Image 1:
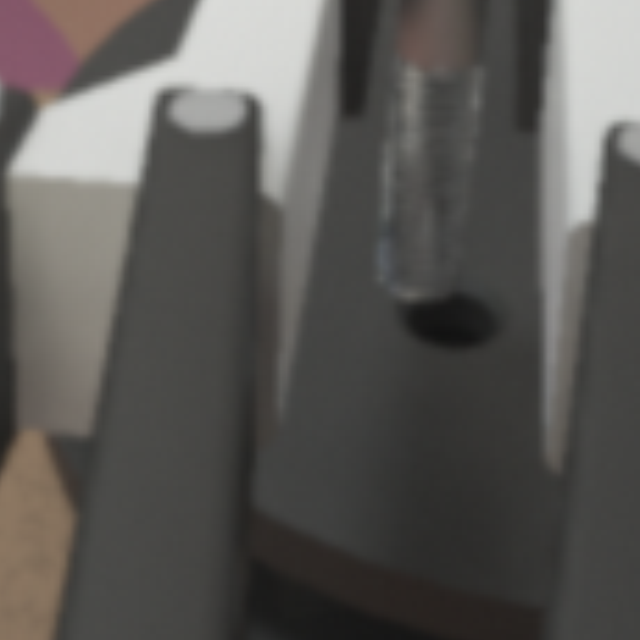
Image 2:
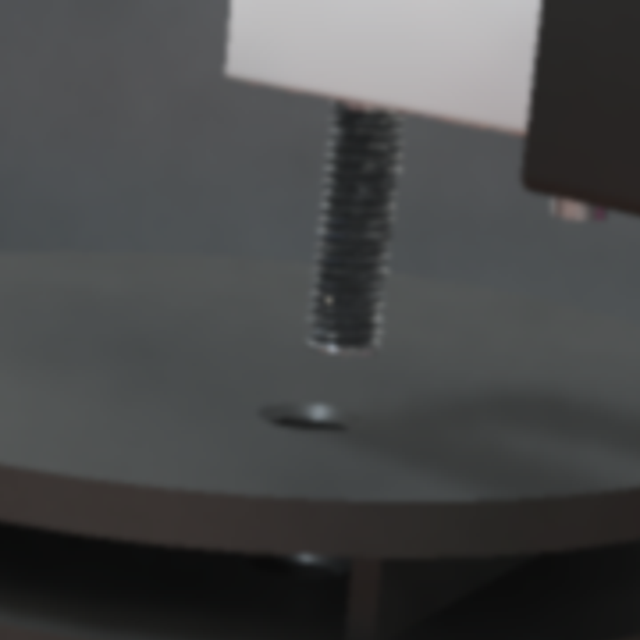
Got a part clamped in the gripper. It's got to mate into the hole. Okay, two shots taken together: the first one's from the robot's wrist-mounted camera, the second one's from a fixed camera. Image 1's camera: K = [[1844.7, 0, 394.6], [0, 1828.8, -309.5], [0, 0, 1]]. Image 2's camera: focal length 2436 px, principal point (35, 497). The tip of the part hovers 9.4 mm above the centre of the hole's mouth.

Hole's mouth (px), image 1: (452, 310)
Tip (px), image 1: (418, 275)
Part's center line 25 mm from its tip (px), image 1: (439, 48)
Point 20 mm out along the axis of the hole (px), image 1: (463, 141)
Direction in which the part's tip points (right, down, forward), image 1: [-0.07, 0.93, 0.36]
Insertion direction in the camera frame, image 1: [-0.04, 0.93, 0.36]
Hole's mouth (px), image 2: (309, 417)
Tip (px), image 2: (341, 347)
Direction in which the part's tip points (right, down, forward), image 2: [-0.08, 0.96, 0.26]
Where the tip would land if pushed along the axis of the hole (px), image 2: (333, 435)
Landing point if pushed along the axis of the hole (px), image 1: (413, 354)

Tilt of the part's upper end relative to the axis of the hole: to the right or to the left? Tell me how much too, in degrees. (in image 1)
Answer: Right, 1.5 degrees

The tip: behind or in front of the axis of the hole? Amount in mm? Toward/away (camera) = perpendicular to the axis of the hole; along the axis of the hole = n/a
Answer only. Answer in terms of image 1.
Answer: In front, 6.9 mm

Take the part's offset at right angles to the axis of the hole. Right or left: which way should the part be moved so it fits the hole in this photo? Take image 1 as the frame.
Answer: right

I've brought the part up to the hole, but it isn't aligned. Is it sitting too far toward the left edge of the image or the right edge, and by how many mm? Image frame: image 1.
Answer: The left edge, 3.5 mm

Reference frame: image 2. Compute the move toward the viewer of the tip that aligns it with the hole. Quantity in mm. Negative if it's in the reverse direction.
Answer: -7.2
